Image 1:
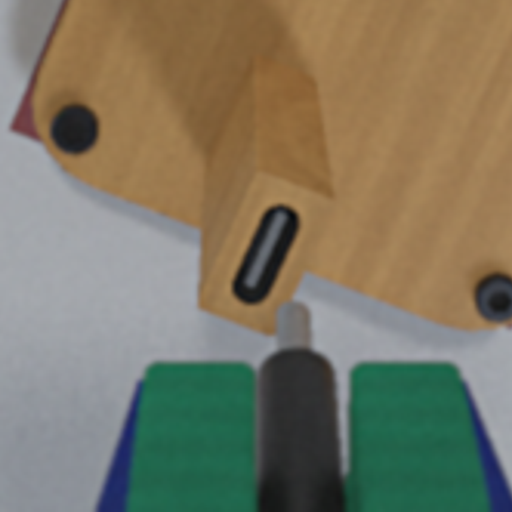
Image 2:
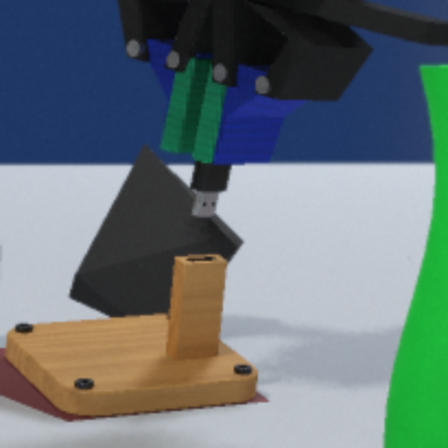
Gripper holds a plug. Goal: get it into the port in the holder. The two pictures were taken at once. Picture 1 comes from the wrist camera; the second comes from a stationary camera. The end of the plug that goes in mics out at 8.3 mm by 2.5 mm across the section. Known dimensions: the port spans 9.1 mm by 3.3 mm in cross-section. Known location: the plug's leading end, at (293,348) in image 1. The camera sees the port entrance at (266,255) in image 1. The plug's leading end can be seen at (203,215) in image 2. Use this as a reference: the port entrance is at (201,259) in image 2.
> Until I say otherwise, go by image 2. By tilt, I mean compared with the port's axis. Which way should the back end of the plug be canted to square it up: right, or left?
It should be canted left.
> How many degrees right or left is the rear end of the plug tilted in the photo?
5° right.
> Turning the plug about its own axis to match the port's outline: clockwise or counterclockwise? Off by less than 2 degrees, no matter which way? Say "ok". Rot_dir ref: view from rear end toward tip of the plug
Clockwise
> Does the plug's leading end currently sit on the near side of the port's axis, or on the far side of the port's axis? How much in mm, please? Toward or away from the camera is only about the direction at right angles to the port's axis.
2 mm to the far side
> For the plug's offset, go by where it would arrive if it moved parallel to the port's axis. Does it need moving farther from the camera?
No.
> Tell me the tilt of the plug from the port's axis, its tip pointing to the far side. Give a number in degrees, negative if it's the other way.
-5
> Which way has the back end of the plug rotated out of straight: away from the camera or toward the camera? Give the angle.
Away from the camera, 5°
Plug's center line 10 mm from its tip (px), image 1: (297,453)
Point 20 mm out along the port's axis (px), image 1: (272,407)
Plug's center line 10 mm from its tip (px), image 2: (210,179)
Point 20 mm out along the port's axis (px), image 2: (208,187)
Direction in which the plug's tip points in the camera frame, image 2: [-0.19, 0.98, -0.01]
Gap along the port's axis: 12 mm
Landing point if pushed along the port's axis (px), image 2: (198,257)
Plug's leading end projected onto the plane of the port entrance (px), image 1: (287,264)
